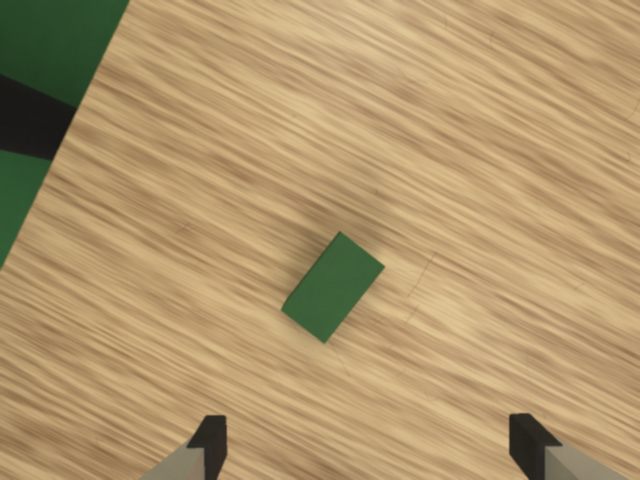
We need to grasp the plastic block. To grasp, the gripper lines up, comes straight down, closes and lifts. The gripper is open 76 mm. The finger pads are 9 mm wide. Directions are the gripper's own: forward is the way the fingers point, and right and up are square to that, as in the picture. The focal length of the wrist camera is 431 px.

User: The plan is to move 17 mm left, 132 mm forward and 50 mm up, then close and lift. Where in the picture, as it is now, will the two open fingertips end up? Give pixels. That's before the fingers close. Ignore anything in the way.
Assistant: (250, 235) and (382, 233)

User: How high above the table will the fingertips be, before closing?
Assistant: 9 mm

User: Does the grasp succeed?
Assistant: No.

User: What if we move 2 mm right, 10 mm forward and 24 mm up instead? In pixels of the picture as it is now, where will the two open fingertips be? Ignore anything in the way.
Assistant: (240, 339) and (501, 337)

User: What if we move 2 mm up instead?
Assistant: (227, 427) and (508, 426)

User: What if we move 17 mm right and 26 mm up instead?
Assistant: (288, 339) and (574, 336)
